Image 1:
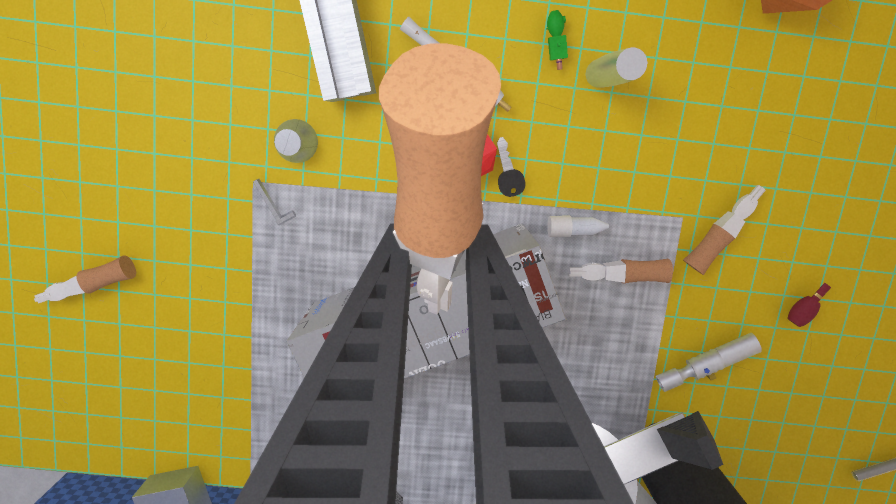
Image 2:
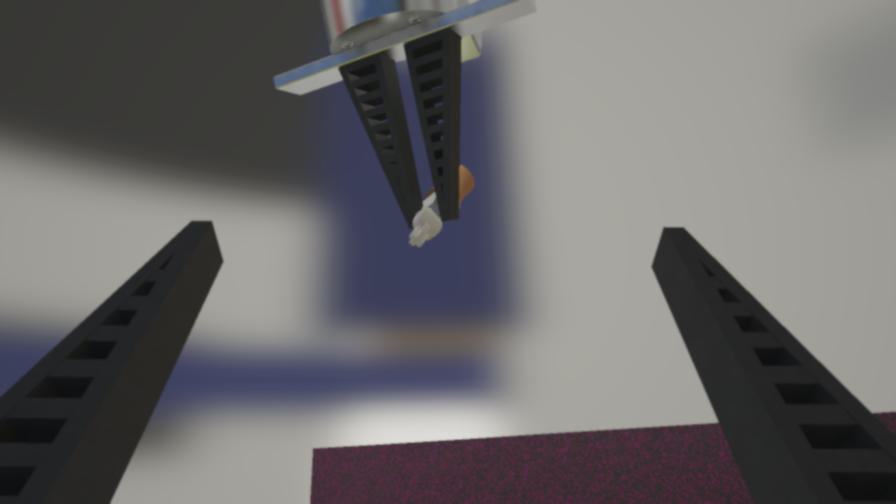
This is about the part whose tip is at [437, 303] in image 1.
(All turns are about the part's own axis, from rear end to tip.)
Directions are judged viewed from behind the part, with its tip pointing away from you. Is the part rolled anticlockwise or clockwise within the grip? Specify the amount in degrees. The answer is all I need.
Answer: 24 degrees clockwise
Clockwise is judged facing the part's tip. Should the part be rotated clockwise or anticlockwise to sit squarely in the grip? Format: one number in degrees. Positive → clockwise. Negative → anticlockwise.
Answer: 24
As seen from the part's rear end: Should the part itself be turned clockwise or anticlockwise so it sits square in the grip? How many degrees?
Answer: 24 degrees anticlockwise
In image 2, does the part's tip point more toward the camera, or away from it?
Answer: Toward
